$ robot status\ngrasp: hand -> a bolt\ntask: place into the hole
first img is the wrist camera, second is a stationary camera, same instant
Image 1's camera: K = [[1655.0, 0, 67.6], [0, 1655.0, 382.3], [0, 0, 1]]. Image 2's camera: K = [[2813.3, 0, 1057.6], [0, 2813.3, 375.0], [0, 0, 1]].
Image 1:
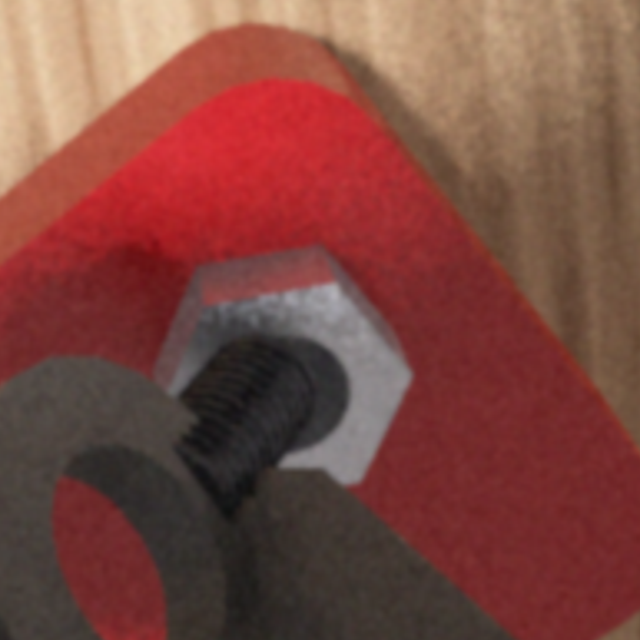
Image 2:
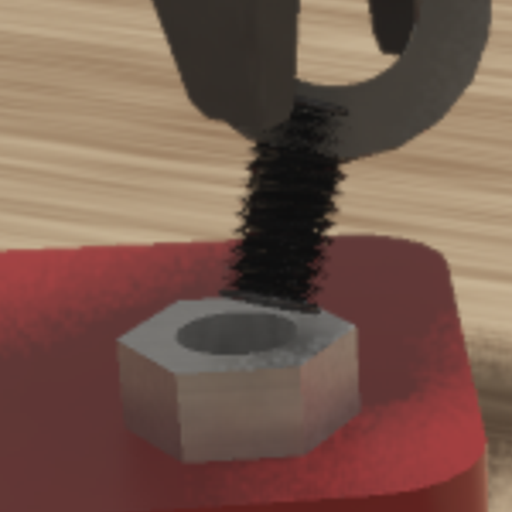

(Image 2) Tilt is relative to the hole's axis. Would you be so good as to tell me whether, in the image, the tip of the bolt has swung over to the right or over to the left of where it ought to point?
It has swung 15° over to the left.
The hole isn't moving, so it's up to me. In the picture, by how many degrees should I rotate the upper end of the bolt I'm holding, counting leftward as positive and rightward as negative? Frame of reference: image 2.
15°
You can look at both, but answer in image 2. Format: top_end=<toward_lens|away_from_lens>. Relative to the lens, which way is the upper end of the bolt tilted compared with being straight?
top_end=away_from_lens
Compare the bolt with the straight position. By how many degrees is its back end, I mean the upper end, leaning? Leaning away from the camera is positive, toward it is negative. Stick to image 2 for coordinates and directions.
+23°
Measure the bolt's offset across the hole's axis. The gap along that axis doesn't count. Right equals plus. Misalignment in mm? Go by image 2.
2 mm
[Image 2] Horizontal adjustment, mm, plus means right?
-2 mm
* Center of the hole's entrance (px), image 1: [284, 395]
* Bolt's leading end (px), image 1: [265, 384]
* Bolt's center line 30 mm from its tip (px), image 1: [63, 630]
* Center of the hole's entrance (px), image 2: [237, 333]
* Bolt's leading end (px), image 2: [269, 305]
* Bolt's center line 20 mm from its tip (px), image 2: [319, 51]
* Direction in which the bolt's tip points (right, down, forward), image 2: [-0.18, 0.98, -0.06]
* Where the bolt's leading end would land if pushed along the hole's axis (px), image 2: [270, 331]
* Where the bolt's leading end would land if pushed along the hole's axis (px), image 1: [262, 371]
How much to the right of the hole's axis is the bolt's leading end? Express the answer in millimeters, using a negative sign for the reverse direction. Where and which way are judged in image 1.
-1
